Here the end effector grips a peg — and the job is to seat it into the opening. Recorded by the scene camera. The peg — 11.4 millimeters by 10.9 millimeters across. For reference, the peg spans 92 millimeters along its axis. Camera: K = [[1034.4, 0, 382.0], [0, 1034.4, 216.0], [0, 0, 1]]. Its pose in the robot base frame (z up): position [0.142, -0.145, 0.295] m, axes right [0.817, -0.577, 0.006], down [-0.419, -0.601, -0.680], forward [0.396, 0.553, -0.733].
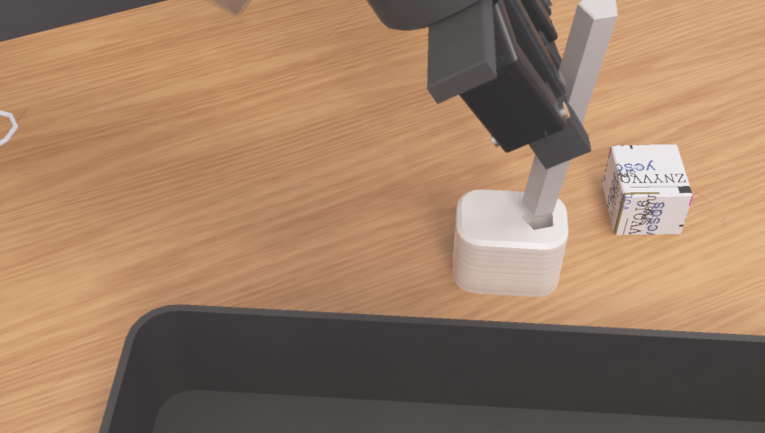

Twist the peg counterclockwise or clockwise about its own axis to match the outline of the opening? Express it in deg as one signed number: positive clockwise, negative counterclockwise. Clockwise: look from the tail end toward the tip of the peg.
1

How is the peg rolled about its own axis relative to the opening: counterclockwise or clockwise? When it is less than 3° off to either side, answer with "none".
none

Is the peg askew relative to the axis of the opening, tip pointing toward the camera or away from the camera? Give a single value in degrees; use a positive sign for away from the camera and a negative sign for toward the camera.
6

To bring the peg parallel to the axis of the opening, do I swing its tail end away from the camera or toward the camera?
away

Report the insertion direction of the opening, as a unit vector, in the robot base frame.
[0.00, 0.00, -1.00]

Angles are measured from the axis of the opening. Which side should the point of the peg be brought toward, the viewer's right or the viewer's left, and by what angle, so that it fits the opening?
The viewer's right, 5°

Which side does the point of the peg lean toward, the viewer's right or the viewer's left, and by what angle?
The viewer's left, 5°

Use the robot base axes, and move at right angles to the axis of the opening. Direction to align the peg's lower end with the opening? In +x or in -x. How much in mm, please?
0.6 mm +x

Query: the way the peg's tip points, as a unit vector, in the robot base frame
[0.02, 0.13, -0.99]

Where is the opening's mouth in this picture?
(538, 218)

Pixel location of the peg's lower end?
(538, 203)

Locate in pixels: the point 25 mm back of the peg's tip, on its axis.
(552, 157)

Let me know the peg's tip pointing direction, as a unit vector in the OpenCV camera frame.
[-0.06, 0.59, 0.80]

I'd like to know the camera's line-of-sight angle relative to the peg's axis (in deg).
39

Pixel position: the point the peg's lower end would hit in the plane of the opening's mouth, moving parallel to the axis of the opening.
(536, 217)

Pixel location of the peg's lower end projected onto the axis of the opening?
(541, 204)
